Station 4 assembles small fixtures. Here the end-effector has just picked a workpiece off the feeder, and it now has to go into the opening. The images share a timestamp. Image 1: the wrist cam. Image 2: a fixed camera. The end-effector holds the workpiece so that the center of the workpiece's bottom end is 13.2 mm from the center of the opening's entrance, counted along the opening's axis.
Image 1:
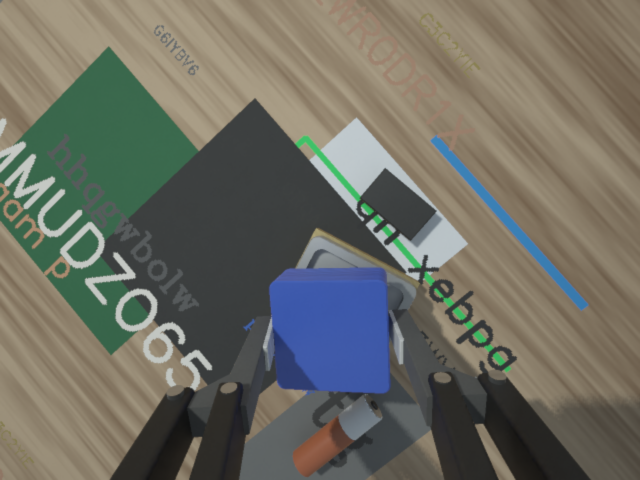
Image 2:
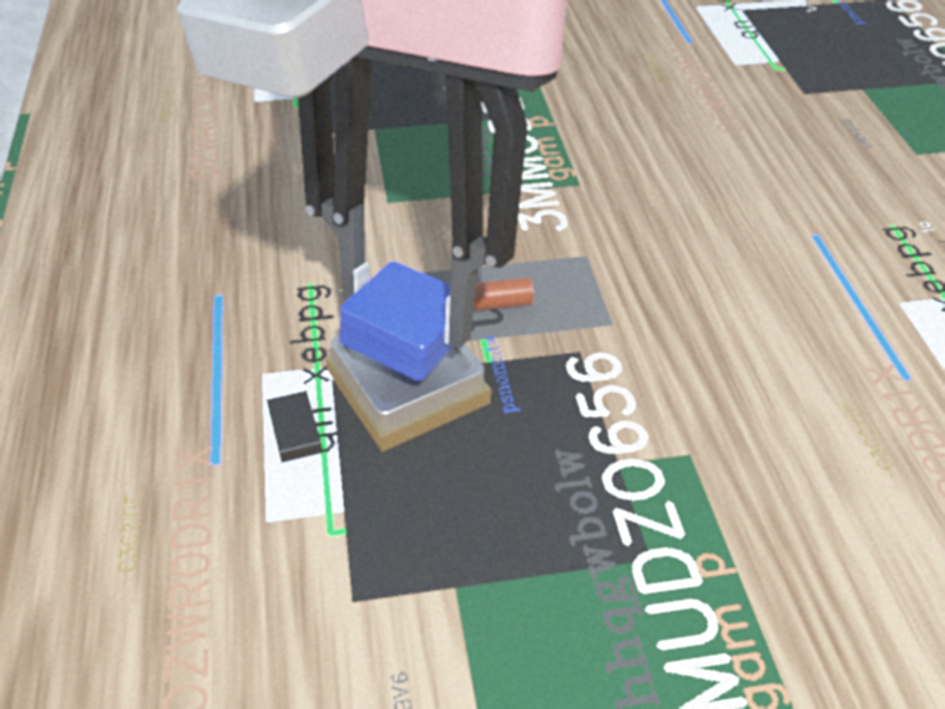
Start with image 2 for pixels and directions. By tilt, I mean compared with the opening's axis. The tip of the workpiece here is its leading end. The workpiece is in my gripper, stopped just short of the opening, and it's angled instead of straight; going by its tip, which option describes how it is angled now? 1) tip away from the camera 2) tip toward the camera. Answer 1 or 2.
2
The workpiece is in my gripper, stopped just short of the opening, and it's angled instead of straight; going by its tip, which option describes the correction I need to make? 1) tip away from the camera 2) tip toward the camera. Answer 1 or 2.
1
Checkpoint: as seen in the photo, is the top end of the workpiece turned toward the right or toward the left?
right
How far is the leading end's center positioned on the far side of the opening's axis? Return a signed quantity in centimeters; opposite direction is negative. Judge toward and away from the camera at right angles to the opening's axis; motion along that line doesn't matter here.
-0.11
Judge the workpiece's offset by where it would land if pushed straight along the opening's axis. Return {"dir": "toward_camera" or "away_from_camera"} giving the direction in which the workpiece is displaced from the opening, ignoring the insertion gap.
{"dir": "toward_camera"}
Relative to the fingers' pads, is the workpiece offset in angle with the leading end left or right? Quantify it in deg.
9° left
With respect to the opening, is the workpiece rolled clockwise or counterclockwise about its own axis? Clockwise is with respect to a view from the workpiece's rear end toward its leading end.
counterclockwise
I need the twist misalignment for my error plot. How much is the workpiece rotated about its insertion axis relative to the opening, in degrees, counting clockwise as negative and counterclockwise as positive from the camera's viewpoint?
30°
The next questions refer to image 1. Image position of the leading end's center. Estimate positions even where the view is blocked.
(336, 317)
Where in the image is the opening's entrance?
(338, 312)
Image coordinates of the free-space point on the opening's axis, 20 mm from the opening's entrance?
(335, 325)
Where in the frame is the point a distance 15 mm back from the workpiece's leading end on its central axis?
(331, 332)
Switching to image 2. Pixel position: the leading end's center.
(404, 335)
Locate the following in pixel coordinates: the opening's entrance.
(406, 354)
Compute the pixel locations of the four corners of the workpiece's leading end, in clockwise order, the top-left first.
(338, 342), (389, 293), (467, 329), (420, 381)
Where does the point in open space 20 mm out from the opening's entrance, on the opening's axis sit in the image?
(404, 323)
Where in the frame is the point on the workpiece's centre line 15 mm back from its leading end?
(406, 310)
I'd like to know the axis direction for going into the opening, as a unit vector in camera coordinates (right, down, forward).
[-0.02, 0.69, 0.72]
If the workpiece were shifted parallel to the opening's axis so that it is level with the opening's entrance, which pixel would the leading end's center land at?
(405, 355)
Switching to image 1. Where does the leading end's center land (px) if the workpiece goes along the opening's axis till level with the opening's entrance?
(338, 310)
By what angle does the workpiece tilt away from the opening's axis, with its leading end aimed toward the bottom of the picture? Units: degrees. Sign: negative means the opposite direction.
-7
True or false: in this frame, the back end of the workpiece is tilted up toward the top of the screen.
False
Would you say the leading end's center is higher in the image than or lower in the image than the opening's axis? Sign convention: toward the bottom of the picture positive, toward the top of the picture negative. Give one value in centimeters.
-0.12
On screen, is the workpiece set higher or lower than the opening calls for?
higher
